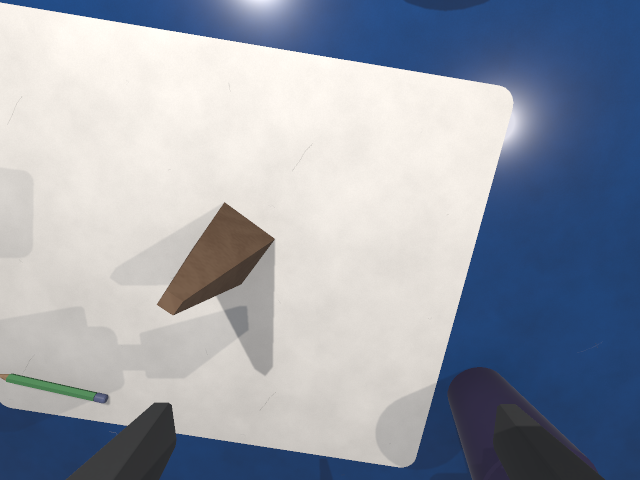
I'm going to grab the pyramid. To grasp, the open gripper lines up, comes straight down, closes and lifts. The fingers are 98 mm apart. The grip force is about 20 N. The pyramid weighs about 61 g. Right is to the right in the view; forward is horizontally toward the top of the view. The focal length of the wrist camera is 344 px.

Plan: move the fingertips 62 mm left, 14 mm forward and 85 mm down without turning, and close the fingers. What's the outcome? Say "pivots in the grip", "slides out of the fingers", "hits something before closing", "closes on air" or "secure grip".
secure grip

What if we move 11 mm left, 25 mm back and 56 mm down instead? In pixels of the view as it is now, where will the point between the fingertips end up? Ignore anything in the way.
(307, 378)

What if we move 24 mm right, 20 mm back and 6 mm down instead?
(401, 459)

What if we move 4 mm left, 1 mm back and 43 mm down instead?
(323, 348)

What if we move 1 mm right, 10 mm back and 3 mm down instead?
(334, 443)

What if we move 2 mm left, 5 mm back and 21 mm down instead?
(326, 392)

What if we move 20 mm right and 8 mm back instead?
(395, 445)
